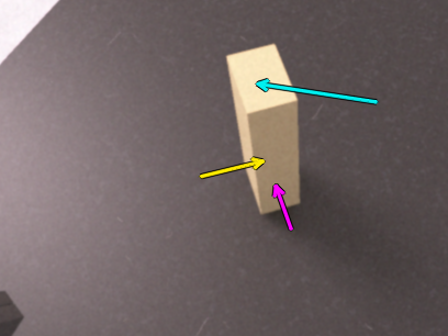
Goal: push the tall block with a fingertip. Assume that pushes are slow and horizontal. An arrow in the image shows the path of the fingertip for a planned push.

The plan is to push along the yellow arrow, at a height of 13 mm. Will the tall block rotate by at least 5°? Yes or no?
Yes

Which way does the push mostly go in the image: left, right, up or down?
right
